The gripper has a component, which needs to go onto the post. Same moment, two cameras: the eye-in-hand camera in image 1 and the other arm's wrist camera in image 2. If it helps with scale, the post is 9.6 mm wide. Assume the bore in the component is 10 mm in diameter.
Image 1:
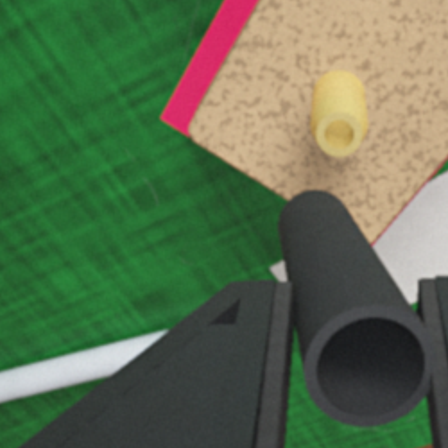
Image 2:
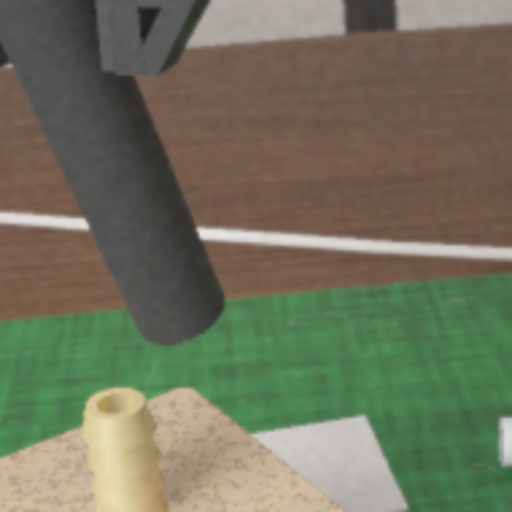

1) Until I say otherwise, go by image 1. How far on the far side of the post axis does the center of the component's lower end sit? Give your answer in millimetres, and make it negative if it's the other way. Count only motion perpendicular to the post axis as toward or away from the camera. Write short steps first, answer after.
Image 1: leading end at (314, 226), post at (339, 134)
Image 2: leading end at (181, 313), post at (115, 403)
Let g be the gap along the axis, d the offset away from image 1's camera, and s the offset to the right in image 1
s ≈ -3.8 mm
In image 1 it looks 14.4 mm out along the axis: 0.37 g + 0.93 d + 0.04 s = 14.4
In image 2 it looks 10.2 mm out along the axis: 0.85 g + 0.44 d + 0.29 s = 10.2
Solving: g = 6.5 mm, d = 13.0 mm
Final answer: 13.0
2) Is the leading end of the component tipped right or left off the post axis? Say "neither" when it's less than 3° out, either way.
left
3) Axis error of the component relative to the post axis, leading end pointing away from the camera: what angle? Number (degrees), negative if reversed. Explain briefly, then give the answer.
If it were straight, the component would be seen about 29° from end-on
It's seen about 14° from end-on
Its tail end leans 29 - 14 = 15° toward the camera, so its leading end points away from the camera
Final answer: 15
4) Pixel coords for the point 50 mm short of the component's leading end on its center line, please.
(362, 347)
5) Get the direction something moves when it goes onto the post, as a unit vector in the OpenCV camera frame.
[0.00, -0.64, 0.77]
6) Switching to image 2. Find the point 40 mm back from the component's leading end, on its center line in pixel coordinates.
(67, 55)
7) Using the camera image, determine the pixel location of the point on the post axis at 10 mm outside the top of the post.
(104, 334)
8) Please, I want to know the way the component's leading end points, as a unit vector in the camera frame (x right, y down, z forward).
[0.31, 0.71, 0.63]
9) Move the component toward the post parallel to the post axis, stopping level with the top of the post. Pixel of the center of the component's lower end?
(186, 356)
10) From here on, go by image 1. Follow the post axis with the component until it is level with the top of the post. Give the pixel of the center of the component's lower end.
(315, 207)
